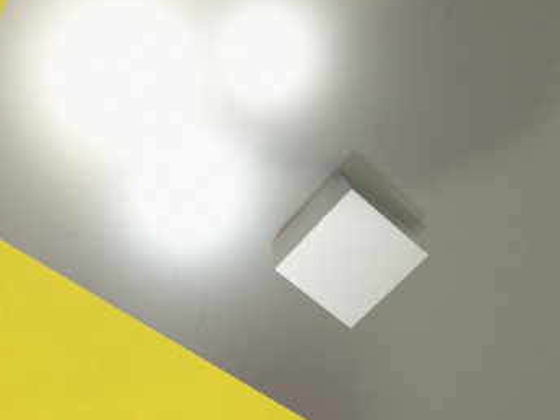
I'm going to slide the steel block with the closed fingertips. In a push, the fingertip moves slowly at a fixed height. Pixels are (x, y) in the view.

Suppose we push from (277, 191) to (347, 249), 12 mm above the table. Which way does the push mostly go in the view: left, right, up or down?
right

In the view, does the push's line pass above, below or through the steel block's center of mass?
Through it

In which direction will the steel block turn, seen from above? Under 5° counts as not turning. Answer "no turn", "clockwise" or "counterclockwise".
no turn
